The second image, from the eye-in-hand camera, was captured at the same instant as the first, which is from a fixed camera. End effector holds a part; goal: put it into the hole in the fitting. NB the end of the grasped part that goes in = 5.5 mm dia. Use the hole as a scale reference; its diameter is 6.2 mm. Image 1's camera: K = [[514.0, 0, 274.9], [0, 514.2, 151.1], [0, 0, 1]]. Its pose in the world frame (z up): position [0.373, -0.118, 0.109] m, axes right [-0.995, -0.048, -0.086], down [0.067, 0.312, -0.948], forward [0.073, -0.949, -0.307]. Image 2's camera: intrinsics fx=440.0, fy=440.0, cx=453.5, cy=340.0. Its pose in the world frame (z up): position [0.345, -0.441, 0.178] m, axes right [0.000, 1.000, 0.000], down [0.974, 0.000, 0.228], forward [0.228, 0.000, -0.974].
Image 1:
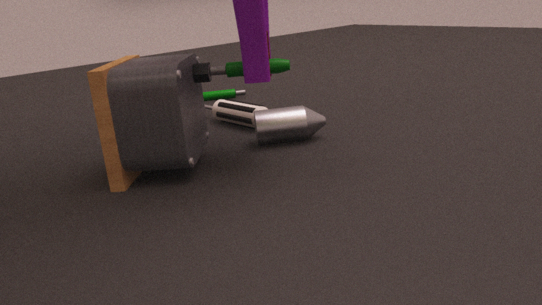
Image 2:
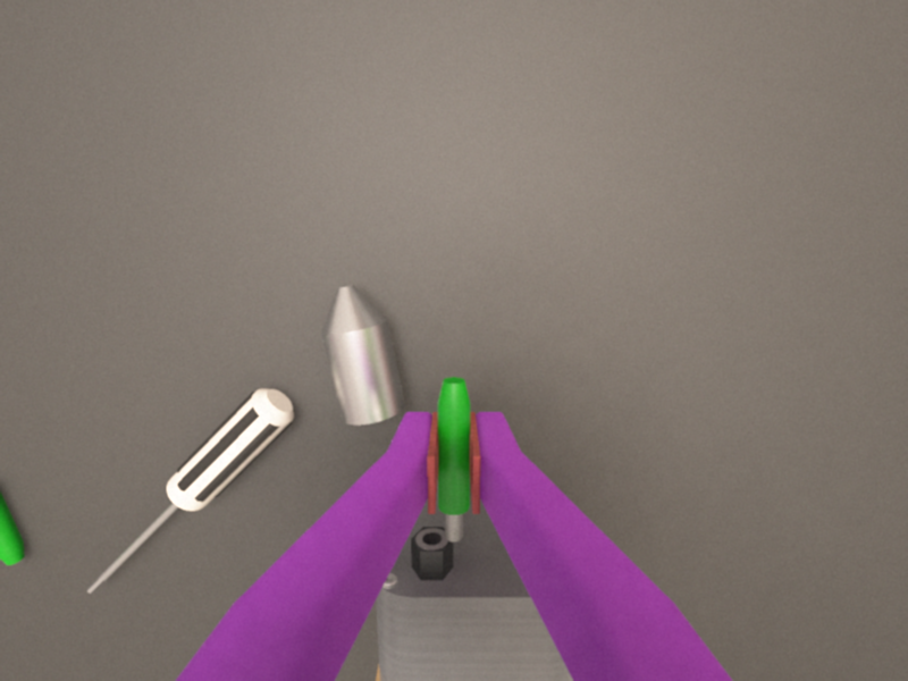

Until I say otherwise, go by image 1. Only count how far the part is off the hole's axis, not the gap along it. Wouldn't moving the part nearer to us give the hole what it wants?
No
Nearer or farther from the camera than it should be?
nearer
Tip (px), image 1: (210, 71)
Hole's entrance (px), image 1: (209, 72)
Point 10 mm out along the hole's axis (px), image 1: (225, 70)
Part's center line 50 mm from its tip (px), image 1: (288, 65)
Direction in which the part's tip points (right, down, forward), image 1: [-1.00, 0.07, 0.07]
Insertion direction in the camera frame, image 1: [-1.00, 0.07, 0.07]
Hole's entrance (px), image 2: (432, 538)
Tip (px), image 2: (454, 537)
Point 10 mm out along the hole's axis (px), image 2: (431, 510)
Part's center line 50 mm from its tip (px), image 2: (454, 382)
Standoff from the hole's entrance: 1.5 mm
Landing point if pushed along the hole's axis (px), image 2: (454, 542)
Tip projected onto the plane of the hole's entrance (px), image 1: (207, 71)
